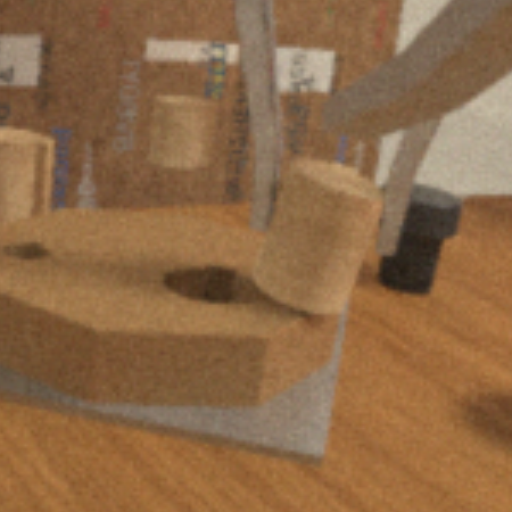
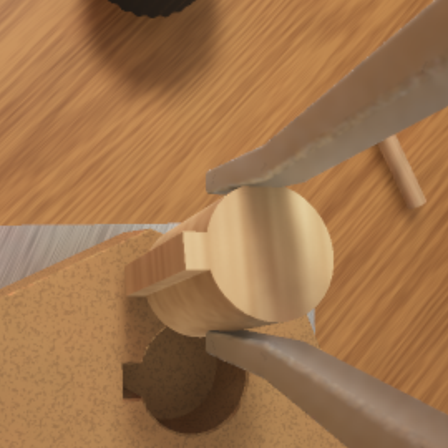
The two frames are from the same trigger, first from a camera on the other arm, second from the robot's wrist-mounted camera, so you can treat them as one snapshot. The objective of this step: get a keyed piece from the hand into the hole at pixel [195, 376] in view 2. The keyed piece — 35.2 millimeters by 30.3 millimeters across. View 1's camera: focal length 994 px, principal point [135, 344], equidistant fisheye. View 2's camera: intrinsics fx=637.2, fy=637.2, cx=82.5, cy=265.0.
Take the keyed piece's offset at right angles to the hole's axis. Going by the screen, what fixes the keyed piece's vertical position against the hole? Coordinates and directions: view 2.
Bring it lower
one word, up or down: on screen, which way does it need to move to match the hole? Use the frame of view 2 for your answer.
down
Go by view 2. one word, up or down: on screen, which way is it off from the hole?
up
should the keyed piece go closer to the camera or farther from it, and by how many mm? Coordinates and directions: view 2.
farther from the camera, 7.0 mm
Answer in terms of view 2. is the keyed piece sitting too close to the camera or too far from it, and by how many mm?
too close to the camera, 7.0 mm
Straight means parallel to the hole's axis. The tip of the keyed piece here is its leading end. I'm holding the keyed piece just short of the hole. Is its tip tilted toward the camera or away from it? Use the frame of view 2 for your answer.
Away from the camera.
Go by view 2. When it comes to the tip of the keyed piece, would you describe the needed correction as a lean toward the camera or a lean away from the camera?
Toward
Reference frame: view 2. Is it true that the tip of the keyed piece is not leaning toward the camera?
Yes
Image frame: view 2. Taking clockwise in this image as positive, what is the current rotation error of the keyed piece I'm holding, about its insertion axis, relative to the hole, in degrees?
+2°
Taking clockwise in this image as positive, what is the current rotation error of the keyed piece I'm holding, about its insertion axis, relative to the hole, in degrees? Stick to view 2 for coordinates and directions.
+2°
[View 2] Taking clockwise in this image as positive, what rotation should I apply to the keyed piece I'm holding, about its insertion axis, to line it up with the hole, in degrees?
-2°
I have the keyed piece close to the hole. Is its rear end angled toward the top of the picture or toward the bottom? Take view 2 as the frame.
Top
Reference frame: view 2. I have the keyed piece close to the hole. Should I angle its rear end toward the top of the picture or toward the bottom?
Bottom
